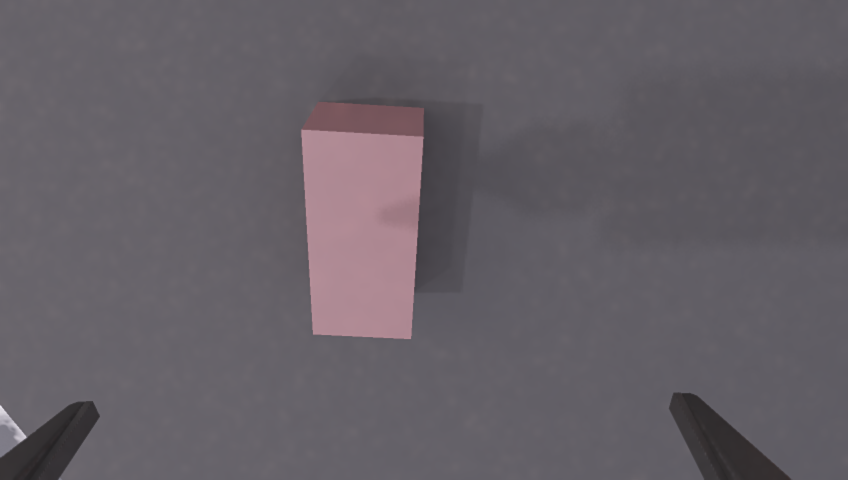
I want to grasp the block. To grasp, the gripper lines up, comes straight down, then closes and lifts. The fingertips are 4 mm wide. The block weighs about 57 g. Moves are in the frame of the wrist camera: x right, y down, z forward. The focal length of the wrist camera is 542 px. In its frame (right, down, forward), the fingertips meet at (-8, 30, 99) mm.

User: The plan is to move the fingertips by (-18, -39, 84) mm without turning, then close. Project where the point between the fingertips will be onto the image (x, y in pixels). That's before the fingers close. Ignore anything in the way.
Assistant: (346, 213)

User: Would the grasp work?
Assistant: Yes

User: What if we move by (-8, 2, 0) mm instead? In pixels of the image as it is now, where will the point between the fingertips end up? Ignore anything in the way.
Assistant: (335, 413)
